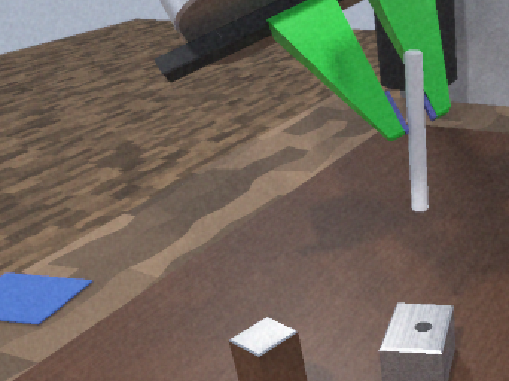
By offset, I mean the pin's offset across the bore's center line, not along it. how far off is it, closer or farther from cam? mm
farther, 11.4 mm

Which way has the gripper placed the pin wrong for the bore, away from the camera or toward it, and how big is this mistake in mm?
Away from the camera, 11.4 mm.

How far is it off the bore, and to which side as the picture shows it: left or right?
1.8 mm to the right

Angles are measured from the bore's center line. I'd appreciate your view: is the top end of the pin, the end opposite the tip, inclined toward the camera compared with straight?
No

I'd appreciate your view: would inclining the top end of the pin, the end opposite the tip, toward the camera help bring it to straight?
Yes

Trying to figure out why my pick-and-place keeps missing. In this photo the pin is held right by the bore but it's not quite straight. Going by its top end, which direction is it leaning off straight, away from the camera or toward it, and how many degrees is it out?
Away from the camera, 3°
